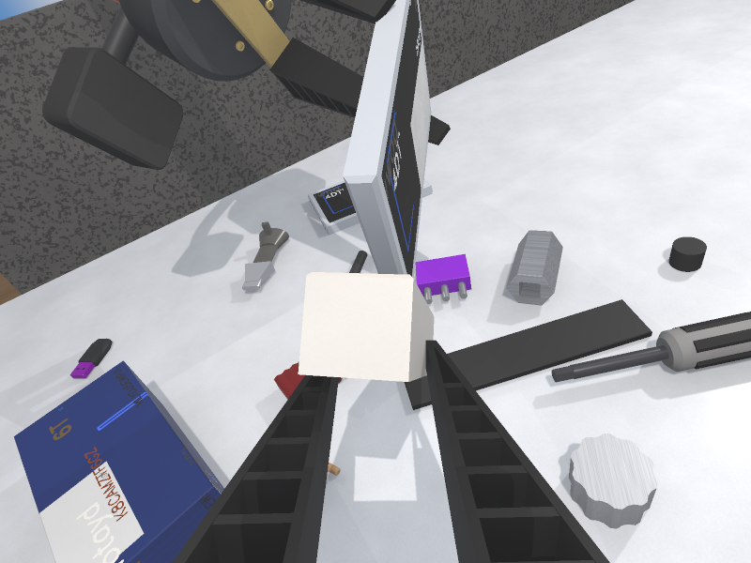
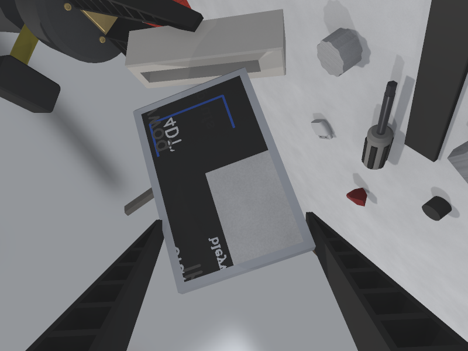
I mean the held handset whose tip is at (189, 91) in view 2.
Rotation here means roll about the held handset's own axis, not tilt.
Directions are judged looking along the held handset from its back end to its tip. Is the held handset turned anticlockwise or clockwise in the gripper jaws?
Anticlockwise
